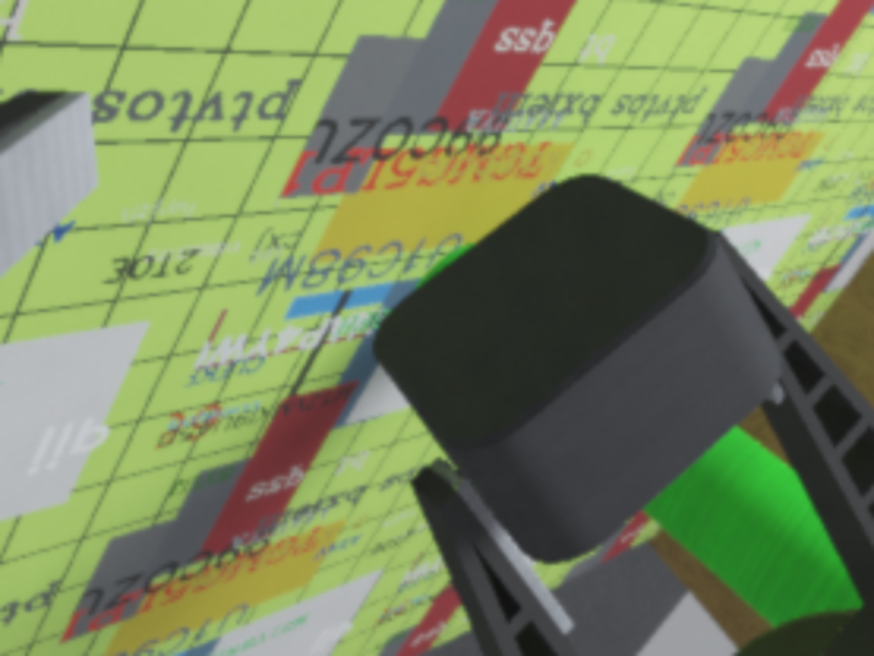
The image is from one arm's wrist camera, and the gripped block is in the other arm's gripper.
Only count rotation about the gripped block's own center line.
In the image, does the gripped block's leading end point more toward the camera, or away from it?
toward

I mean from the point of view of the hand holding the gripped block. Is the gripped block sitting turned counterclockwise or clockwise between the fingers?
counterclockwise
